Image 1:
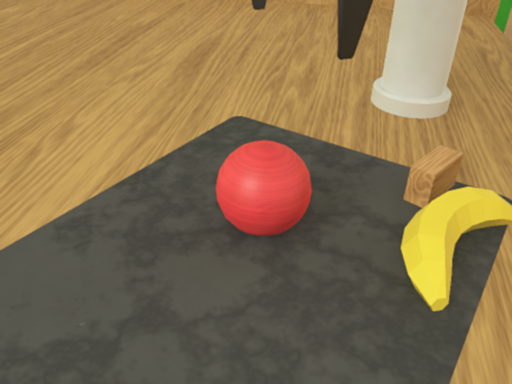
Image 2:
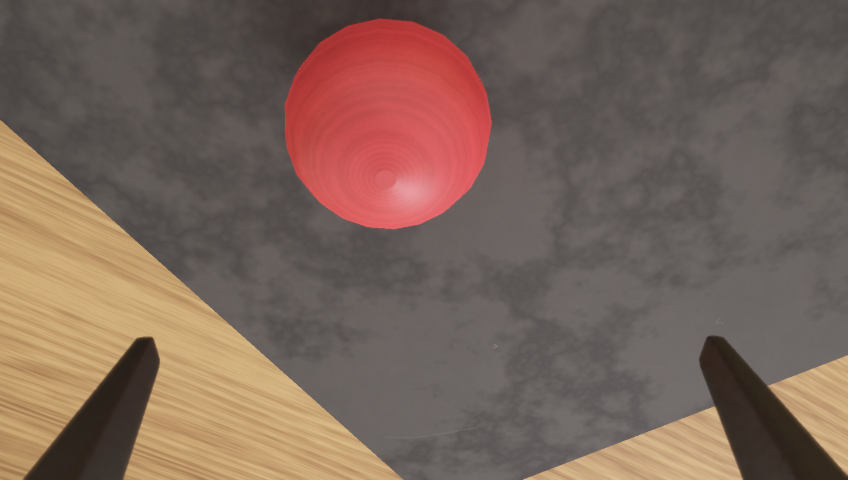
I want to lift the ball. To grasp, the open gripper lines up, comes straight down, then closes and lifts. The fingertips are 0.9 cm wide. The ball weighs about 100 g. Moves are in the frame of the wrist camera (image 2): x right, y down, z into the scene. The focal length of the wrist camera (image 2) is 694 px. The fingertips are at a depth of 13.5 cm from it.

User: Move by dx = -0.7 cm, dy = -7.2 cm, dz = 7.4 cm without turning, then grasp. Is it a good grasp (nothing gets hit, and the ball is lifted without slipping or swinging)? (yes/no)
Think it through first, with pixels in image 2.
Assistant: Open fingertips: (230, 69) and (581, 71)
Their height above the table: 4.6 cm
Way in: clear.
The fingers overlap it by 1.6 cm from their tips.
They meet a corner or a slope.
That's too steep for friction to hold.
Answer: no

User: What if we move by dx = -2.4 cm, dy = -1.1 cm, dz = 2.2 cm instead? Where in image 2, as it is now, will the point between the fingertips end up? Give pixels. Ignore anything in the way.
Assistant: (323, 283)

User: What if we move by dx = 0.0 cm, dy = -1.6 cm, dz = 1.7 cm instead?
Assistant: (431, 264)

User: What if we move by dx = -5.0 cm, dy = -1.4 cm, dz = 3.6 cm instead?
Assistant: (226, 269)

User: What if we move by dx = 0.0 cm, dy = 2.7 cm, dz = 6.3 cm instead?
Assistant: (429, 407)
